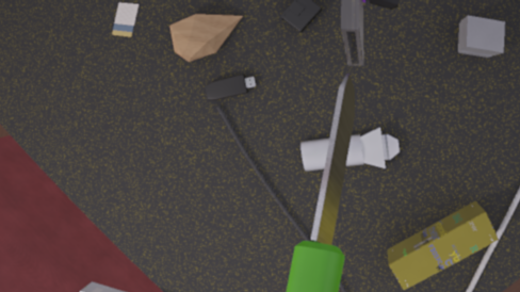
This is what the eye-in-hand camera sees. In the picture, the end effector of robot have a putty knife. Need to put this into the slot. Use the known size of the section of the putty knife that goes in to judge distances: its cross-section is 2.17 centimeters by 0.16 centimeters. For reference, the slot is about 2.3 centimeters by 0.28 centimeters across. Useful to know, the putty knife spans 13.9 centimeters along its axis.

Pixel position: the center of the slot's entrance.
[353, 48]
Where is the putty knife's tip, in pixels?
[351, 82]
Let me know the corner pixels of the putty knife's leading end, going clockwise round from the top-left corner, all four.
[346, 73], [349, 73], [354, 90], [352, 90]
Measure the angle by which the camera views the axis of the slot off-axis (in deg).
58 degrees
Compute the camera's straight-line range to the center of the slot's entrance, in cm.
16.3 cm
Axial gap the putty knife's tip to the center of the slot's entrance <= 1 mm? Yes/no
No
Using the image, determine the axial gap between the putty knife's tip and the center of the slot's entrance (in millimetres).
18.3 mm
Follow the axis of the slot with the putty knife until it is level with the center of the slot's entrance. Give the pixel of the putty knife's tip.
[351, 36]
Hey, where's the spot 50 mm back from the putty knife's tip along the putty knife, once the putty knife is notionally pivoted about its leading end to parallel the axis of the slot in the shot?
[346, 232]
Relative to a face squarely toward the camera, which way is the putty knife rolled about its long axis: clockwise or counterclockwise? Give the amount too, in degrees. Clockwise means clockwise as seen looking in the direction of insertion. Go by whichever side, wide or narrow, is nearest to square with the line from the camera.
Counterclockwise, 13 degrees
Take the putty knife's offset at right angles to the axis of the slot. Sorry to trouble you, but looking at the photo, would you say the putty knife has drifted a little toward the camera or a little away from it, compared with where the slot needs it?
toward
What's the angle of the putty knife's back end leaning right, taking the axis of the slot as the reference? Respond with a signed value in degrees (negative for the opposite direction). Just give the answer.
-8
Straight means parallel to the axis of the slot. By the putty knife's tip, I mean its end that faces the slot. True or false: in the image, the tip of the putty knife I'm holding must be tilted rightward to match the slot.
False
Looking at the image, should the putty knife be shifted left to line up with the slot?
No
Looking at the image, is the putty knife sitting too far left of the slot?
Yes
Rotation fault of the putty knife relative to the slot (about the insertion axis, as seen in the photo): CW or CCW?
CCW
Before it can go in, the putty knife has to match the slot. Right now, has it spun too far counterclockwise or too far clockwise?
counterclockwise
